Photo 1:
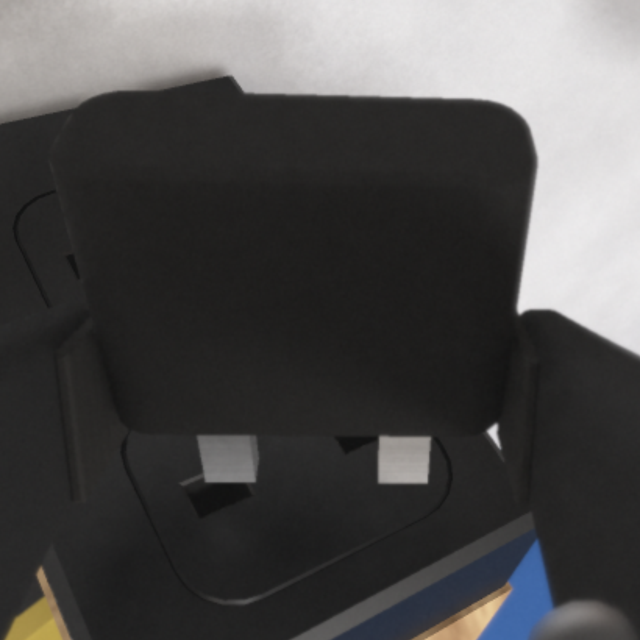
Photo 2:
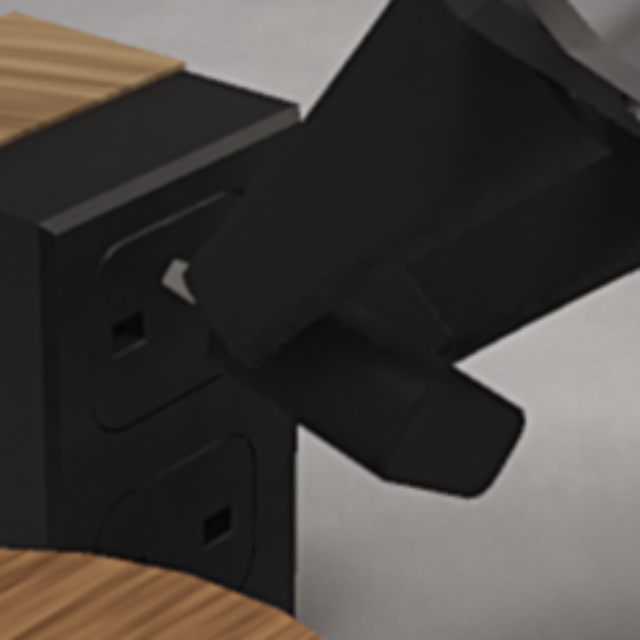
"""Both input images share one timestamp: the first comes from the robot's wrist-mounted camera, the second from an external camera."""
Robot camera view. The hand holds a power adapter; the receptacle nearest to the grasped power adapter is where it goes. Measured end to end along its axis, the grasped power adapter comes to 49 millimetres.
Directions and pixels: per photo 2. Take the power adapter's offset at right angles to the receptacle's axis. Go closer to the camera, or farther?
Farther.

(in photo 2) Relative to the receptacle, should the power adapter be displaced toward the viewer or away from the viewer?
Away from the viewer

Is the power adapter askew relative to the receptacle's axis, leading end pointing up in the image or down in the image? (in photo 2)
Up

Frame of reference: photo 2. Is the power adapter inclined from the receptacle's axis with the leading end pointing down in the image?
No

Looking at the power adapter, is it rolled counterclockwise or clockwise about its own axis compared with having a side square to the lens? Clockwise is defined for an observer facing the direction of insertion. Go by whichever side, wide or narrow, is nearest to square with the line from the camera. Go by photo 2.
Counterclockwise

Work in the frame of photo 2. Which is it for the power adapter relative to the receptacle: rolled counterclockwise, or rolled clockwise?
Clockwise

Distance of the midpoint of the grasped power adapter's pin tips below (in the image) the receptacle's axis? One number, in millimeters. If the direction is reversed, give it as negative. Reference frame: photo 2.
-5.7

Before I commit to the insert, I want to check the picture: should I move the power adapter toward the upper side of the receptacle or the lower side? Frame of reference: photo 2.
Move it toward the lower side in the picture.

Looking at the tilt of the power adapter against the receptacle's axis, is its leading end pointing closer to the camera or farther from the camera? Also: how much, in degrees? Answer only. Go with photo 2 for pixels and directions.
8° closer

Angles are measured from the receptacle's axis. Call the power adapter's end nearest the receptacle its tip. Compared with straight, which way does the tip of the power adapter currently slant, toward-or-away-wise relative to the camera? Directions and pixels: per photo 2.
Toward the camera
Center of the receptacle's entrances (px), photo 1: x=291, y=457
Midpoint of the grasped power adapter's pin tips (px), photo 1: x=318, y=473
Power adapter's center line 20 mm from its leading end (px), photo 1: x=311, y=359
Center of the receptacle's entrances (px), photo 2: x=175, y=309
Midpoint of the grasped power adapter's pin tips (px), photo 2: x=206, y=282
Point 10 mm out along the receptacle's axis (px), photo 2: x=224, y=327
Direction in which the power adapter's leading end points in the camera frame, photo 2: [-0.72, -0.45, 0.53]
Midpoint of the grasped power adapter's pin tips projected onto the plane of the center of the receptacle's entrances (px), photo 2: x=175, y=271
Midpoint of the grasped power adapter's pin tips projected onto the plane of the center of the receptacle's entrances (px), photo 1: x=313, y=496

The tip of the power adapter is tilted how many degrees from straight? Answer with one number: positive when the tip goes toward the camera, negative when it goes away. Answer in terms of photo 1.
+11°

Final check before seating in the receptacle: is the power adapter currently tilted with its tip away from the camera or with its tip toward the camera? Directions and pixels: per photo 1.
It is tilted with its tip 11° toward the camera.

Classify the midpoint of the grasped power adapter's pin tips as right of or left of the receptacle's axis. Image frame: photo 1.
Right

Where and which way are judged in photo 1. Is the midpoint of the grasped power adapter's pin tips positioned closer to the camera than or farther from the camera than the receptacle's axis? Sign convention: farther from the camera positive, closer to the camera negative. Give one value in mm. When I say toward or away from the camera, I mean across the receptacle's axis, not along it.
-5.4

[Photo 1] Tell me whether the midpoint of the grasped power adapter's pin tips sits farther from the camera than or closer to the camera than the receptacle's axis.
Closer

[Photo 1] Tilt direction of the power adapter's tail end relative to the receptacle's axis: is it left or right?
Left

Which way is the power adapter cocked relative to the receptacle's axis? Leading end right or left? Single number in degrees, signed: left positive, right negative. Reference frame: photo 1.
-9
